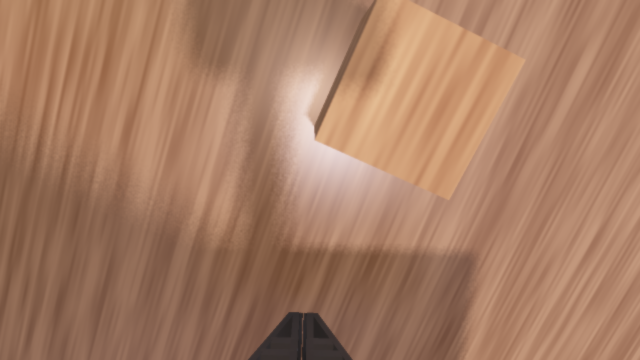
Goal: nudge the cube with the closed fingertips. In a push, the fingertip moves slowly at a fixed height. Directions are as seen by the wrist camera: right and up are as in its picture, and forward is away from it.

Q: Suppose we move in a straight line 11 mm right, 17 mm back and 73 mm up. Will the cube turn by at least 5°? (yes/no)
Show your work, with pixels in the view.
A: The push goes from (302, 323) to (336, 101).
In the view, it goes mostly up.
The center of mass is at (399, 99). Projected to the push's height, it's at (394, 99).
The push's line passes left of the center of mass.
Pushing up, left of the center of mass, turns it clockwise.
Answer: yes
